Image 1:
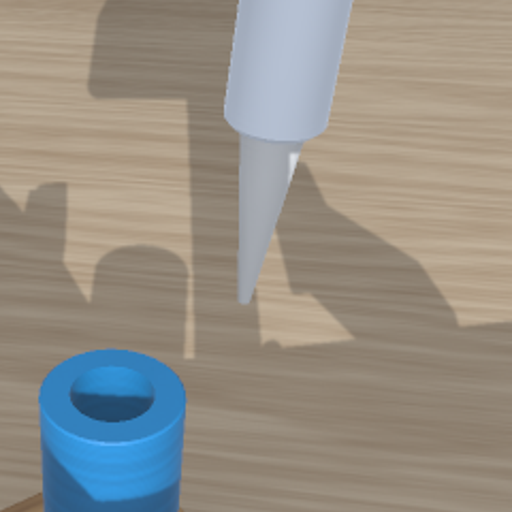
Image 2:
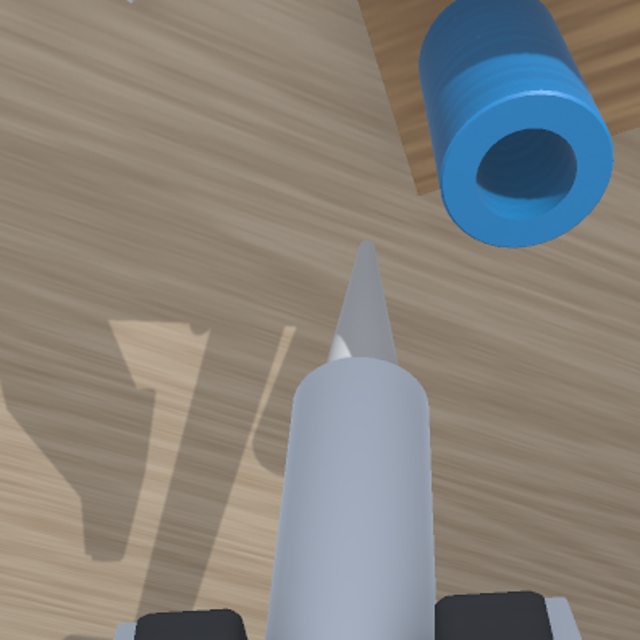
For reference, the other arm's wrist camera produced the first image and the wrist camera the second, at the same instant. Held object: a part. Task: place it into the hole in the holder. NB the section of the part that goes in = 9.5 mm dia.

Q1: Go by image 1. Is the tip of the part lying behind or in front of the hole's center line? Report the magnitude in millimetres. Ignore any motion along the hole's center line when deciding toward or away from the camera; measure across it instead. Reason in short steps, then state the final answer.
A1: Image 1: leading end at (243, 300), hole at (112, 393)
Image 2: leading end at (367, 246), hole at (526, 175)
Let g be the gap along the axis, d the offset away from image 1's camera, and s the offset to the right in image 1
s ≈ 19.8 mm
In image 1 it looks 14.9 mm out along the axis: 0.76 g + 0.65 d - 0.05 s = 14.9
In image 2 it looks -21.6 mm across the axis (right is positive): -0.68 d - 0.73 s = -21.6
Solving: g = 11.9 mm, d = 10.5 mm
So: Behind, 10.5 mm
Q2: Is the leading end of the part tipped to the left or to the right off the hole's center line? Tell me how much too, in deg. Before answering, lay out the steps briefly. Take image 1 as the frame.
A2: Leading end at (243, 300)
30 mm back along its center line: (273, 125)
If it were straight, that would be at (262, 127)
The difference has a component of 11.6 px to the right
At about 7.22 px/mm, that's 11.6 / 7.22 = 1.6 mm
Its back end leans asin(1.6 / 30) = 3° that way, so its leading end points to the left
So: Left, 3°
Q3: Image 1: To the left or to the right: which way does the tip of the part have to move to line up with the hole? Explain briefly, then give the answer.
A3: Leading end at (243, 300), hole at (112, 393)
Gap along the axis ≈ 12.0 mm
Pushed straight in, it lands at (237, 360)
Its miss has a component of 122.9 px to the right
Scale that way ≈ 6.2 px/mm
Offset = 122.9 / 6.2 = 19.8 mm
So: Left
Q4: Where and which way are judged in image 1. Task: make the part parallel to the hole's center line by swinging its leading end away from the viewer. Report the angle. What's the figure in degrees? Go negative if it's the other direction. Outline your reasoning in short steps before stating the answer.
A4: If it were straight, the part would be seen about 54° from end-on
It's seen about 56° from end-on
Its back end leans 56 - 54 = 2° away from the viewer, so its leading end points toward the viewer
So: 2
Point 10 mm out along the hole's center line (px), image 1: (112, 344)
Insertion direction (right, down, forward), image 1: [0.02, 0.77, 0.63]
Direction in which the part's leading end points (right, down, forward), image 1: [-0.03, 0.78, 0.62]
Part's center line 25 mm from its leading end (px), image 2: (361, 371)
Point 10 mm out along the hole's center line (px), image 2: (538, 214)
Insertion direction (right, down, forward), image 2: [0.01, -0.71, 0.71]
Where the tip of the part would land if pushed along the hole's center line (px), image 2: (364, 199)
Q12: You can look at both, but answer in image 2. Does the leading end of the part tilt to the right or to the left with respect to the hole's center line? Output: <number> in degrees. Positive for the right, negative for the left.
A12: 3
